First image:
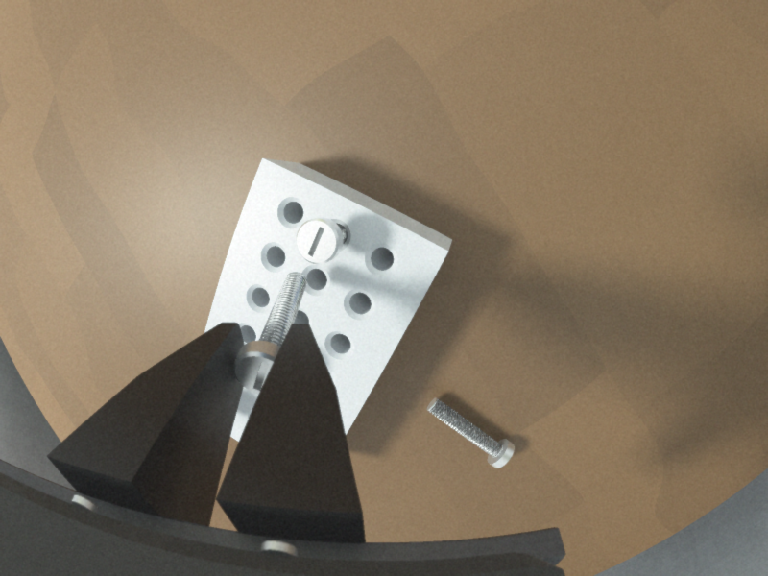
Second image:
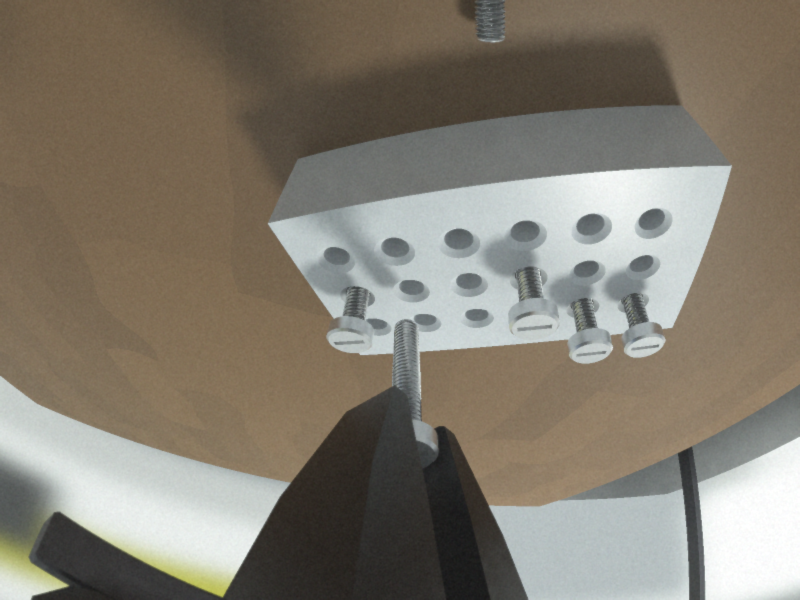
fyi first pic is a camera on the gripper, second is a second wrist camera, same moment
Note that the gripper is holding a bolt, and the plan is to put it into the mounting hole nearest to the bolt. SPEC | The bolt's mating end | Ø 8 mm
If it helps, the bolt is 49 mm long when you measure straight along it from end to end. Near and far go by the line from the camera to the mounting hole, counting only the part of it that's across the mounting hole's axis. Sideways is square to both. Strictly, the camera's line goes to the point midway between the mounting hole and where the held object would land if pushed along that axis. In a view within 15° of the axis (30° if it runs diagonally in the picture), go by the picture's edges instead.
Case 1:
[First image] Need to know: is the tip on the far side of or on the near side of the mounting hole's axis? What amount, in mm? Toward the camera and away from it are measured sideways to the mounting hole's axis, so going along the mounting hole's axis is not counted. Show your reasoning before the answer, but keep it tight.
The first image: tip at (296, 280), mounting hole at (315, 280)
The second image: tip at (406, 328), mounting hole at (411, 291)
Let g be the gap along the axis, d the offset away from the first image's camera, and s the offset downward in the first image
s ≈ -3.3 mm
In the first image it looks 5.8 mm out along the axis: 0.44 g + 0.9 d + 0.02 s = 5.8
In the second image it looks 11.9 mm out along the axis: 0.79 g + 0.17 d - 0.59 s = 11.9
Solving: g = 12.5 mm, d = 0.4 mm
So: Far side, 0.4 mm
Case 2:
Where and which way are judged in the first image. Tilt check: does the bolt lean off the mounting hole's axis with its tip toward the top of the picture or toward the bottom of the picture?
Up
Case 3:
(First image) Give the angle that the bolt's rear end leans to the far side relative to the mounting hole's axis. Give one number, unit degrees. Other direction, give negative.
-2
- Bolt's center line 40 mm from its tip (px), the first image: (268, 354)
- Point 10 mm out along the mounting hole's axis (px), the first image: (304, 286)
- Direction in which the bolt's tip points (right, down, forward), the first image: [0.00, -0.51, 0.86]
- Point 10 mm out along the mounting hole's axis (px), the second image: (409, 316)
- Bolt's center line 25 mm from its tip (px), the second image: (406, 383)
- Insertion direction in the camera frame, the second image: [0.09, -0.80, 0.59]
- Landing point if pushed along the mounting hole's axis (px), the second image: (409, 297)
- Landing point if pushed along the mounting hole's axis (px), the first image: (309, 273)
